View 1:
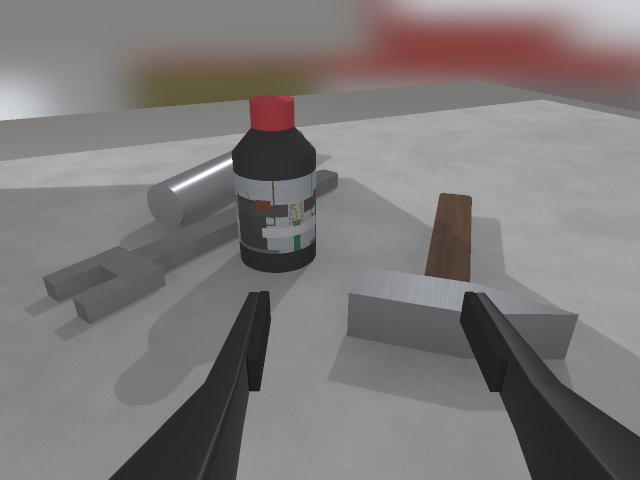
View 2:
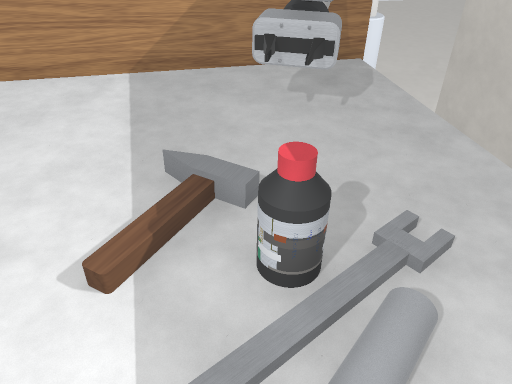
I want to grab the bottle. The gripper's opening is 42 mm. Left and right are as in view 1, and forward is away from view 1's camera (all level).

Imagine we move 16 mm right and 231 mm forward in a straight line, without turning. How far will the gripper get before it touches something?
All the way
